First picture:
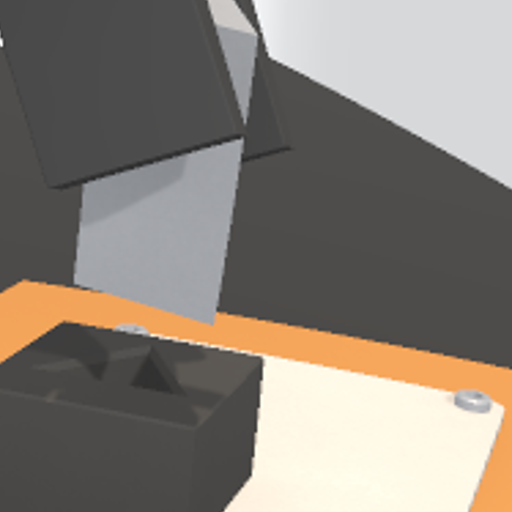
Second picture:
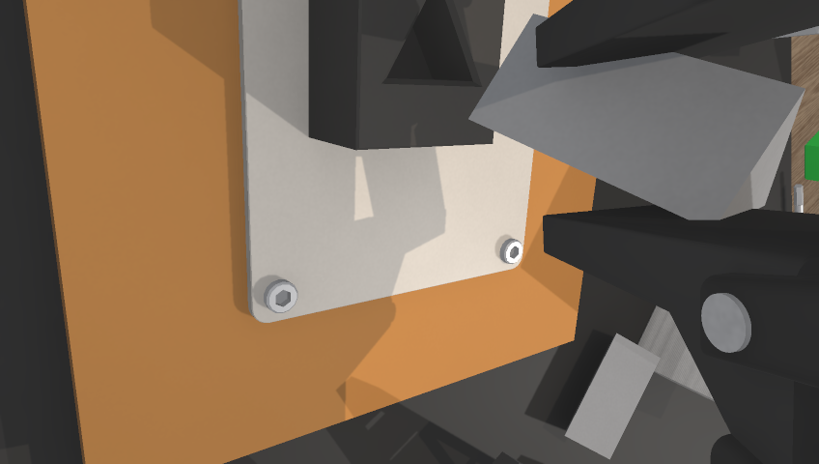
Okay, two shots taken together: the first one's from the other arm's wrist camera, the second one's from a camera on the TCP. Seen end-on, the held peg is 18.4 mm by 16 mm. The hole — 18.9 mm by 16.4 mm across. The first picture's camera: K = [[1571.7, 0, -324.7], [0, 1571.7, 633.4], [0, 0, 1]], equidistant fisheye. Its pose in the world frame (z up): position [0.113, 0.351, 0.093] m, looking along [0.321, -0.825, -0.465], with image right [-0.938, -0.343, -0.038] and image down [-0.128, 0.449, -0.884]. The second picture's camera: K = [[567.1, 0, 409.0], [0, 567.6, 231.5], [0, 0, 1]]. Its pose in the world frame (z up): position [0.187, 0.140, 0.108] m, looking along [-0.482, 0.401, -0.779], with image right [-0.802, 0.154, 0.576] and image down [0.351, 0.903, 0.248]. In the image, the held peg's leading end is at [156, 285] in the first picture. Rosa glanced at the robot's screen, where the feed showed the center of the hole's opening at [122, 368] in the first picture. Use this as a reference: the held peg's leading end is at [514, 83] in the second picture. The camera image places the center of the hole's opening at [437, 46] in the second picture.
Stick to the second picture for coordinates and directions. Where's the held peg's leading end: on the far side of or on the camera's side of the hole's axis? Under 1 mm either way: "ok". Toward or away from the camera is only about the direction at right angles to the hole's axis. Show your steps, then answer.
The second picture: leading end at [514, 83], hole at [437, 46]
The first picture: leading end at [156, 285], hole at [122, 368]
Let g be the gap along the axis, d the offset away from the second picture's camera, and s the offset downward in the second picture
s ≈ 5.5 mm
In the second picture it looks 12.3 mm out along the axis: 0.61 g + 0.79 d - 0.03 s = 12.3
In the first picture it looks 10.8 mm out along the axis: 0.95 g - 0.09 d - 0.29 s = 10.8
Solving: g = 13.6 mm, d = 5.3 mm
Answer: Far side

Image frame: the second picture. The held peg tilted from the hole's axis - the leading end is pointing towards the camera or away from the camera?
Towards

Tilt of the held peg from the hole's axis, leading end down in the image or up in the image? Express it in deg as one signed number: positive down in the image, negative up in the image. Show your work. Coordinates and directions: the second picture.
Leading end at [514, 83]
30 mm back along its center line: [696, 152]
If it were straight, that would be at [697, 94]
The difference has a component of 60.8 px down in the image
At about 8.39 px/mm, that's 60.8 / 8.39 = 7.2 mm
Its back end leans asin(7.2 / 30) = 14° that way, so its leading end points up in the image
Answer: -14
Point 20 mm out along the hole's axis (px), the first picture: [131, 220]
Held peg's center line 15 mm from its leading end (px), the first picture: [170, 179]
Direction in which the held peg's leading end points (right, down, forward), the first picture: [0.05, 0.72, 0.69]
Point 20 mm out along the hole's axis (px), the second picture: [523, 45]
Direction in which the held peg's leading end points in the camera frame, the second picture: [-0.66, -0.45, 0.60]
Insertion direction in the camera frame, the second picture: [-0.58, -0.25, 0.78]
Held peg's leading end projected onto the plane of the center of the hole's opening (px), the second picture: [459, 80]
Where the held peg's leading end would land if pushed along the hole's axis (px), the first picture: [149, 386]

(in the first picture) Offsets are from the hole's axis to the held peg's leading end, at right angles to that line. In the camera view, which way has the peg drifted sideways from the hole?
To the right

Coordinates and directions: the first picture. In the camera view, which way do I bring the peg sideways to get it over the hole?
To the left
